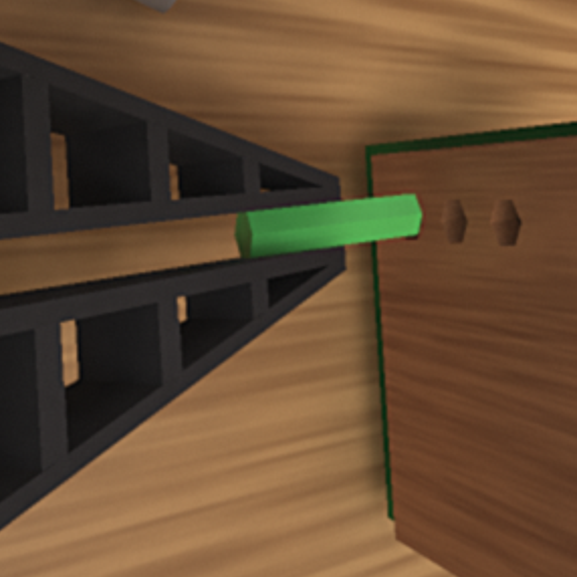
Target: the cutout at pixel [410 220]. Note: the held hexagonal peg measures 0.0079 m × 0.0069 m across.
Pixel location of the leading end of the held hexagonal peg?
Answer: [410, 214]

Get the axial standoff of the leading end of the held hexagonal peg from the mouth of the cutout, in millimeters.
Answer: 6.0 mm

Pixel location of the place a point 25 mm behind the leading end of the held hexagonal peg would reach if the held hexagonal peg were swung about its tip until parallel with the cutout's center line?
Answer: [263, 232]

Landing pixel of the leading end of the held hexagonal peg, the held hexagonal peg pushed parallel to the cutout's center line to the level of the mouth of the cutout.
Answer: [440, 210]

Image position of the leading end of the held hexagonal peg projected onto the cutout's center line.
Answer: [380, 224]

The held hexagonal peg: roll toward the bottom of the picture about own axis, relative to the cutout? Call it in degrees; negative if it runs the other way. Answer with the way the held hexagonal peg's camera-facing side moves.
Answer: -1.9

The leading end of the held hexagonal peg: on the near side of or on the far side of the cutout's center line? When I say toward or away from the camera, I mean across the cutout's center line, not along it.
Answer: Near side

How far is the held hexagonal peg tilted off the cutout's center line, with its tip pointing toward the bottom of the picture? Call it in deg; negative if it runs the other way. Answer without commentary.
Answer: 0.0
